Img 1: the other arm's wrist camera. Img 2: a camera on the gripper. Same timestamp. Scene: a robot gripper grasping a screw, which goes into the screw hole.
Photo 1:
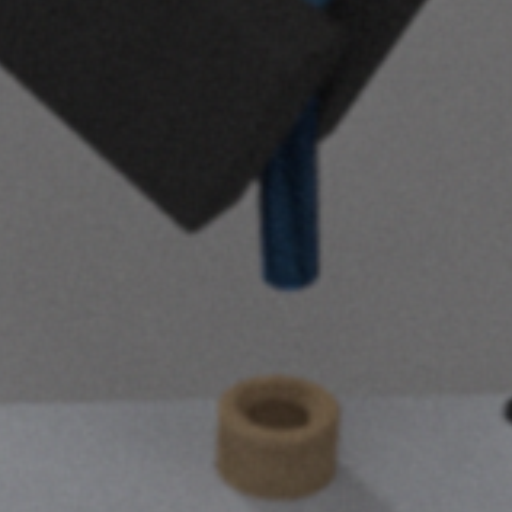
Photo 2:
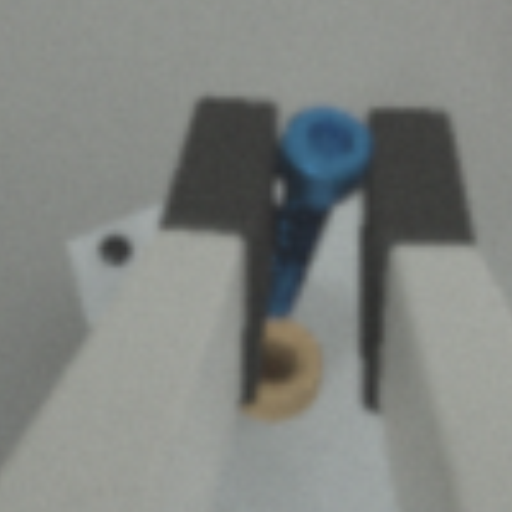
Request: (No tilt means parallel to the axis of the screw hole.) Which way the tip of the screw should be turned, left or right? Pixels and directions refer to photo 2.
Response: It should be turned to the right.

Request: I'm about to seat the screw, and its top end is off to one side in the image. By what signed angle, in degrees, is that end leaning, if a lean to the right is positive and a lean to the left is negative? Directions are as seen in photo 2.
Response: 9.4°

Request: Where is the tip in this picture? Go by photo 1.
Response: [290, 275]

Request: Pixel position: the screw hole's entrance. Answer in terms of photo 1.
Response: [279, 405]

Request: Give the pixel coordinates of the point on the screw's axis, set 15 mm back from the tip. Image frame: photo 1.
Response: [286, 145]

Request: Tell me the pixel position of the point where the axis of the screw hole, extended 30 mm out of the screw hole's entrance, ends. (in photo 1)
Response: [296, 138]

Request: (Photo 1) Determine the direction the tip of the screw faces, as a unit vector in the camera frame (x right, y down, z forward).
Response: [0.10, 0.73, 0.67]

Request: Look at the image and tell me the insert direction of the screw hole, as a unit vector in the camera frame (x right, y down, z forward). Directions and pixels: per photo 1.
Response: [0.01, 0.82, 0.57]

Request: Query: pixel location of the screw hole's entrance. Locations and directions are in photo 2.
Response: [272, 356]

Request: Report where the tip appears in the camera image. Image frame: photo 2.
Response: [271, 301]

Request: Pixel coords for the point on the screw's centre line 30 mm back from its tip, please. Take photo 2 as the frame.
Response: [317, 172]

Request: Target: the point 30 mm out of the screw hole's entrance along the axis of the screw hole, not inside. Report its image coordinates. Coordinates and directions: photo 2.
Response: [271, 243]

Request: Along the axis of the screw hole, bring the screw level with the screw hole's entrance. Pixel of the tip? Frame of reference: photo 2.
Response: [271, 354]

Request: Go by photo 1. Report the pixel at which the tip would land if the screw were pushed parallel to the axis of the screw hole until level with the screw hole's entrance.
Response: [282, 405]

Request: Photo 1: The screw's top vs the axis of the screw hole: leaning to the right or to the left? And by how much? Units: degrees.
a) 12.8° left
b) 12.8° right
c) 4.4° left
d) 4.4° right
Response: c

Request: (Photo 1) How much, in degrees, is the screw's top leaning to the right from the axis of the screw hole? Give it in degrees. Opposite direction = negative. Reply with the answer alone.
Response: -4.4

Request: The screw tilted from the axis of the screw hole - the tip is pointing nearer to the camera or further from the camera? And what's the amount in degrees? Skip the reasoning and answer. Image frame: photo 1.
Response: further, 8.4°

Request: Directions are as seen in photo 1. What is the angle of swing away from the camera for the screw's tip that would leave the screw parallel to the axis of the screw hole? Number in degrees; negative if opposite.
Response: -8.4
